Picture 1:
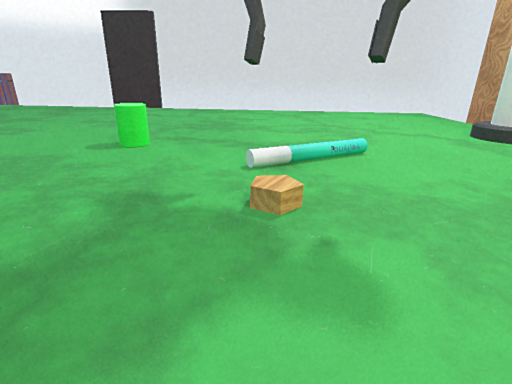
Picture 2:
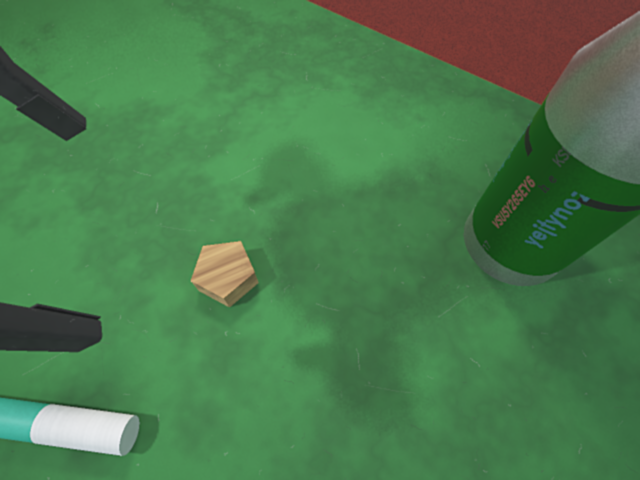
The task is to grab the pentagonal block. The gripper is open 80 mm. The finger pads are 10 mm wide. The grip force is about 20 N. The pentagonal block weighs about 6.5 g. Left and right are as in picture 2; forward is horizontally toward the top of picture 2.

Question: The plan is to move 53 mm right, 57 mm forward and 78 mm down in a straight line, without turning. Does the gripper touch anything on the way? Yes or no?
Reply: No
